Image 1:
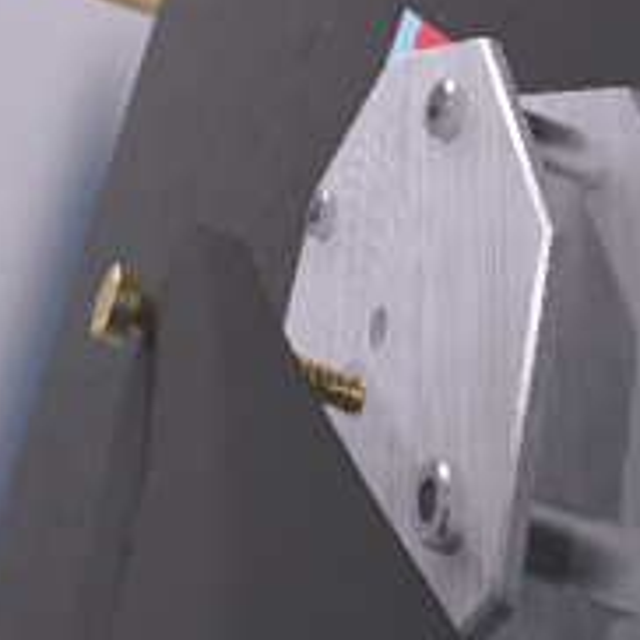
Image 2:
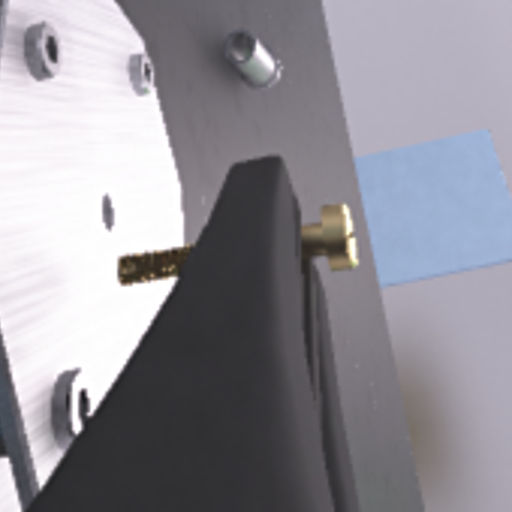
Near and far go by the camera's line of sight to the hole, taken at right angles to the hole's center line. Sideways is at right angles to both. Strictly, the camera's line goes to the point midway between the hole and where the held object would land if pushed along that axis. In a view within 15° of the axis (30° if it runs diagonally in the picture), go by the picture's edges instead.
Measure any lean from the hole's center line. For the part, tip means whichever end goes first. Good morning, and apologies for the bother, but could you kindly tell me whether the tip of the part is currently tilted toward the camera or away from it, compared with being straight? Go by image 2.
Toward

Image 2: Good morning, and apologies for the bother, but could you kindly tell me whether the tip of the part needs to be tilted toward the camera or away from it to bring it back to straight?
Away

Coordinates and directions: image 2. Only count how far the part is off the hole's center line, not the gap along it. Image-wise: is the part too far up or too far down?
Too far down

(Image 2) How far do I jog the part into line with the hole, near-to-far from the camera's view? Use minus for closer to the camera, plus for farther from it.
+7.6 mm

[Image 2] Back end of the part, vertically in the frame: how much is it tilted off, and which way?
3°, down

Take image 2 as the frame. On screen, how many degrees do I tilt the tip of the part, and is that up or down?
3°, down
